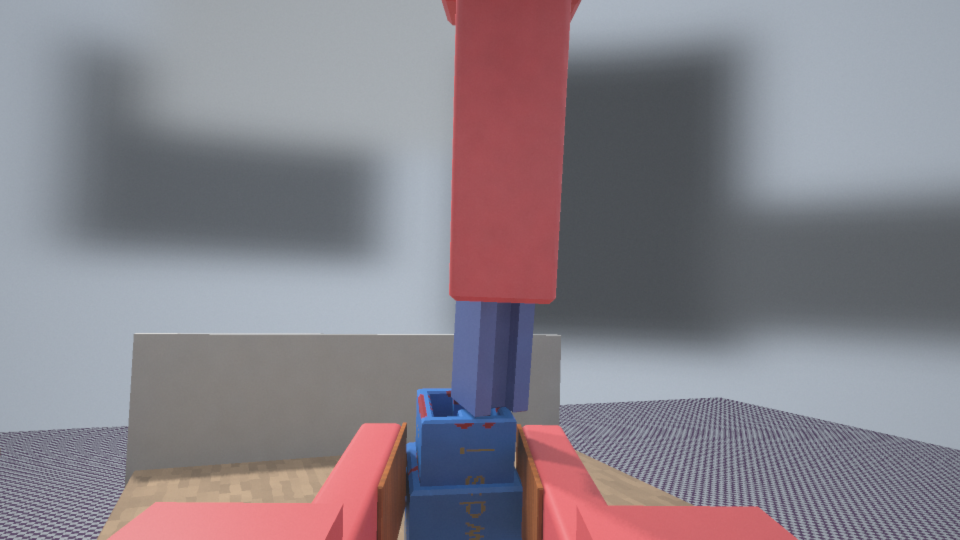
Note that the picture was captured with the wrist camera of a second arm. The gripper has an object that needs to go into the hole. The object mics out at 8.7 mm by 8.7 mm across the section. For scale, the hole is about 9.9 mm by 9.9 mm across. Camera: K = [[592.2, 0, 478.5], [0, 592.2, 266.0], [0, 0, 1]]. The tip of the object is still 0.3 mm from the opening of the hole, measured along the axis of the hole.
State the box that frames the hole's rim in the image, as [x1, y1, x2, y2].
[429, 390, 500, 415]

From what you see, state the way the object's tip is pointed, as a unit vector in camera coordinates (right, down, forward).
[-0.06, 0.99, 0.11]

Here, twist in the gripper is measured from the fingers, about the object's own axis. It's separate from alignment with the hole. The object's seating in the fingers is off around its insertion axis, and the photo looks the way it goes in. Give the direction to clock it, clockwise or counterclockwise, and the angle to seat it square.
clockwise, 27°

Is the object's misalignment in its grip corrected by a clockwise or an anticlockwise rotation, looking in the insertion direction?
Clockwise

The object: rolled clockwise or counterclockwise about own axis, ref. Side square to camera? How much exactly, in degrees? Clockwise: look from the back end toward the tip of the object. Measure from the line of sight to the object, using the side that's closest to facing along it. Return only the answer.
counterclockwise, 28°

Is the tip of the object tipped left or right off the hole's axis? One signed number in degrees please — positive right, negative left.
-1

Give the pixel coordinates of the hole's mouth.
(463, 402)

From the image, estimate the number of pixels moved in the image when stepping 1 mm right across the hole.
6.5

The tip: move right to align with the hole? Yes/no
no

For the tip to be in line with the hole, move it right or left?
left

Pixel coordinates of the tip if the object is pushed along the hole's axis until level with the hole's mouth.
(488, 406)

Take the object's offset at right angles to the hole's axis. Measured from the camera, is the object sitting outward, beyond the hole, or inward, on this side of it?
Inward

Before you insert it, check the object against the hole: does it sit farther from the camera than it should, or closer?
Closer

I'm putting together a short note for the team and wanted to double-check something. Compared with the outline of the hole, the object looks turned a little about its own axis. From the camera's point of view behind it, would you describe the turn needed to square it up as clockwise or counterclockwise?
Clockwise

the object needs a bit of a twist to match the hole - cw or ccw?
cw

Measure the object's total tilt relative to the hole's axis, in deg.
2°
